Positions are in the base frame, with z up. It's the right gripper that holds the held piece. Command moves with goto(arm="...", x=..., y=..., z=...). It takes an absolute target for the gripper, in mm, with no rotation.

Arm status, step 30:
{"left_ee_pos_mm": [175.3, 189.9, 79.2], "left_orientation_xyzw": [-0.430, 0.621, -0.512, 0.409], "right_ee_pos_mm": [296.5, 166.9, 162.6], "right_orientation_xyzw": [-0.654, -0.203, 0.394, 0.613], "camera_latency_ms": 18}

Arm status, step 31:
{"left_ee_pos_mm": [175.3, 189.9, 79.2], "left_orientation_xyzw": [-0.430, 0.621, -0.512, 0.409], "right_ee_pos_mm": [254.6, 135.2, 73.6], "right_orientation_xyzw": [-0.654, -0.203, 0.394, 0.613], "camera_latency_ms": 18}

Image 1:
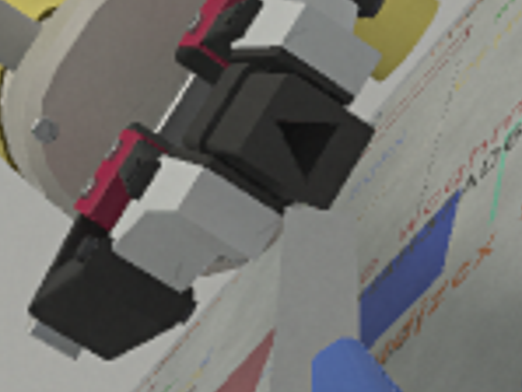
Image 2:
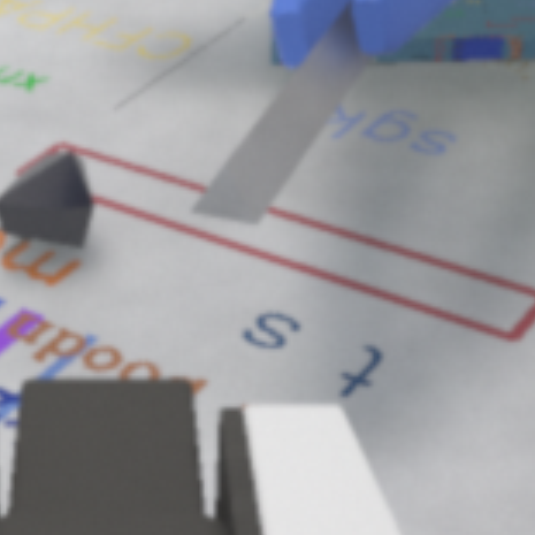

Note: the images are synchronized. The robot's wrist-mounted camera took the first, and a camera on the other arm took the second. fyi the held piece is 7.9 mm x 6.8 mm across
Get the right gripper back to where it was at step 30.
goto(arm="right", x=296.5, y=166.9, z=162.6)
